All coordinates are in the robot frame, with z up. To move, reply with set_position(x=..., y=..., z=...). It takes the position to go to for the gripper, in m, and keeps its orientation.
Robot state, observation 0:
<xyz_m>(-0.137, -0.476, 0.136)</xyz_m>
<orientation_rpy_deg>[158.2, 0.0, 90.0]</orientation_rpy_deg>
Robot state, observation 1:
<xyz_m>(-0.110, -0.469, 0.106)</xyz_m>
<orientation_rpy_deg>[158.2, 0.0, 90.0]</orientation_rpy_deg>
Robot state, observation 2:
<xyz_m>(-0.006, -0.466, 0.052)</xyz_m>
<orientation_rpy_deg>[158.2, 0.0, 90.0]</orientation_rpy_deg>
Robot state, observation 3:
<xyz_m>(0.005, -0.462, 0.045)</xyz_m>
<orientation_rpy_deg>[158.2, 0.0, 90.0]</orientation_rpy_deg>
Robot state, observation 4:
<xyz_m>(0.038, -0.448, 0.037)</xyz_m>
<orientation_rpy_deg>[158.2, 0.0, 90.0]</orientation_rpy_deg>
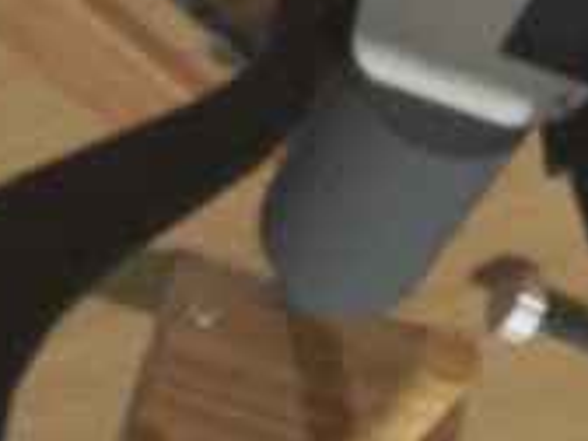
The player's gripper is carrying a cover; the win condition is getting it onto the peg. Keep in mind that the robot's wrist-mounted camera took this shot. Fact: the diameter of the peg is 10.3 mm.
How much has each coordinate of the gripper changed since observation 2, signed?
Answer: (0.044, 0.018, -0.015)
